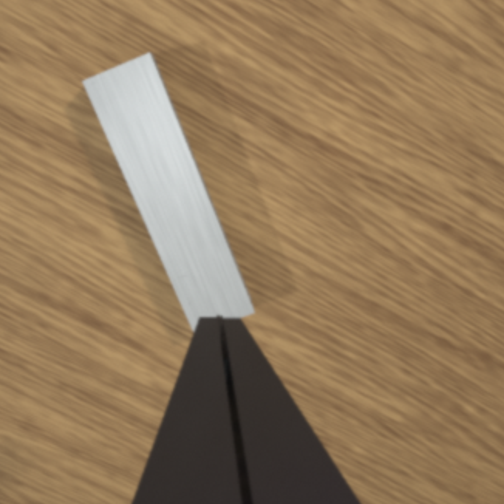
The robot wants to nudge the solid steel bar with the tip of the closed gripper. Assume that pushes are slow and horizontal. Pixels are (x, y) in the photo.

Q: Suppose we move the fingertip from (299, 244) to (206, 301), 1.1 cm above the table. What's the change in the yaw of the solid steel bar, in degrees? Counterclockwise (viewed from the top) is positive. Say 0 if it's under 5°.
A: -20
